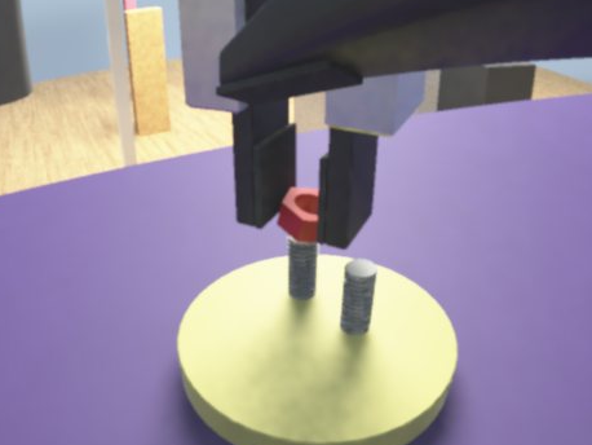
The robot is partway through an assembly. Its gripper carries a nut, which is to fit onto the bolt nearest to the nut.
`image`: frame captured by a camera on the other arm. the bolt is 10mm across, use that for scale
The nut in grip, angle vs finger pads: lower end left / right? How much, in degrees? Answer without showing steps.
Left, 15.1°
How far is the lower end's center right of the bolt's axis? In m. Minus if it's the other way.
0.000
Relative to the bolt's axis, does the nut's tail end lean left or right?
Right
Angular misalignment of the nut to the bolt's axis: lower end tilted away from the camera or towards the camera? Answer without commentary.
Away
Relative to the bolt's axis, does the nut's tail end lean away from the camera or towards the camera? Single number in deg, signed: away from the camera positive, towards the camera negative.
-7.6
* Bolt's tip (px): (303, 236)
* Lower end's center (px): (304, 225)
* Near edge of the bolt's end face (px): (303, 244)
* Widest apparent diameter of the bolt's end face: 30 px
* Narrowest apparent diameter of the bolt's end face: 16 px
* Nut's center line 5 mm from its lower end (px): (308, 213)
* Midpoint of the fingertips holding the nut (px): (305, 219)
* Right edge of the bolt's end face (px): (318, 236)
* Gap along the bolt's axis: 0.004 m
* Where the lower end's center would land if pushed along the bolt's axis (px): (304, 236)
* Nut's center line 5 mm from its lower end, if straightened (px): (305, 211)
